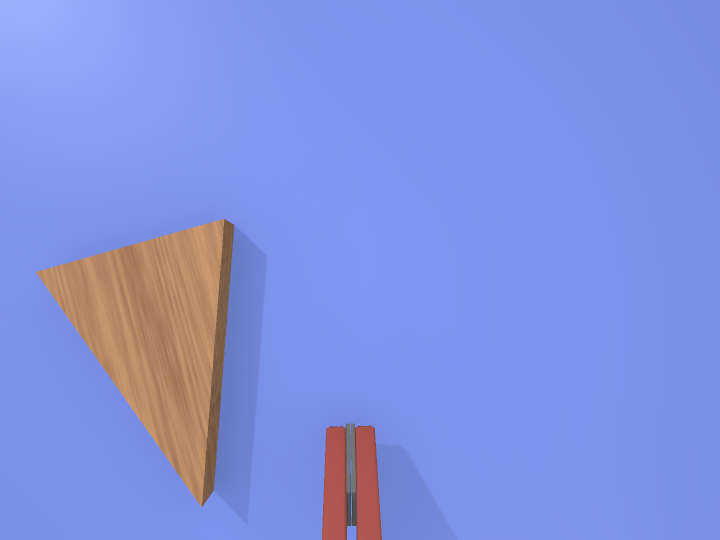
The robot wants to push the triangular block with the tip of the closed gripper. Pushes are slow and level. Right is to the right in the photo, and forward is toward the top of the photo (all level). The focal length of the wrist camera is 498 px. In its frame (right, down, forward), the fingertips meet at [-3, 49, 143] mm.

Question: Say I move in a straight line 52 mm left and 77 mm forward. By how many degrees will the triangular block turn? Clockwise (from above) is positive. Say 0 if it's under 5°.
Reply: -27

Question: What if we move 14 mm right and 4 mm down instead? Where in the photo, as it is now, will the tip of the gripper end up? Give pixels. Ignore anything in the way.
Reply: [397, 436]
